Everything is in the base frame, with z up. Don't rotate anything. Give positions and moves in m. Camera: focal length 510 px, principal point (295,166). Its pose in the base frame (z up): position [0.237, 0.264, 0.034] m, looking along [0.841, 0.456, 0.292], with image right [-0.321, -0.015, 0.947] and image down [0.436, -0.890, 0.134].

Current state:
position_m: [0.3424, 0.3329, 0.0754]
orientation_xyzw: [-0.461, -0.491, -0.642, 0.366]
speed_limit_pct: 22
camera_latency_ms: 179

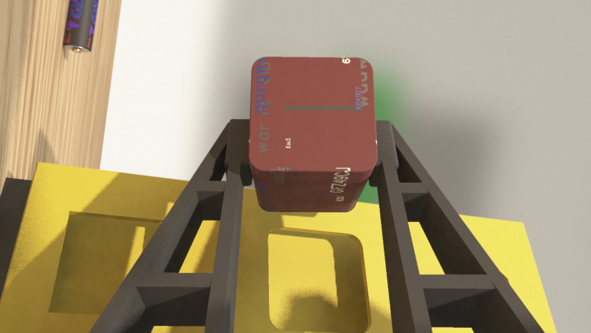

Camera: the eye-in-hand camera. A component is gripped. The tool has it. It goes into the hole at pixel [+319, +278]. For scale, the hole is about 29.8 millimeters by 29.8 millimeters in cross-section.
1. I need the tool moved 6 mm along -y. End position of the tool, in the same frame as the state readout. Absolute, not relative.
[0.3424, 0.3269, 0.0754]

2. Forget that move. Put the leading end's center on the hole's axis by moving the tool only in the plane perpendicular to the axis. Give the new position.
[0.3397, 0.3020, 0.0807]

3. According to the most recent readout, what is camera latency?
179 ms
